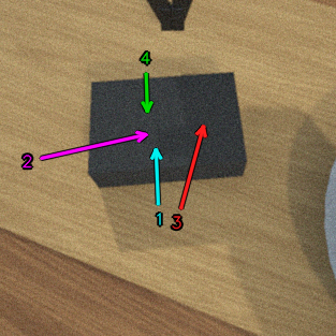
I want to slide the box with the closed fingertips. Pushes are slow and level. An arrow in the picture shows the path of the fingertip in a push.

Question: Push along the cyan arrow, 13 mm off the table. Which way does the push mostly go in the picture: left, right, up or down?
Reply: up

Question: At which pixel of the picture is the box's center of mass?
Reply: (167, 129)

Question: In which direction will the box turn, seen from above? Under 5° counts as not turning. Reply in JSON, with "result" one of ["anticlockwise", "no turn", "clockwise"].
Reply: {"result": "clockwise"}
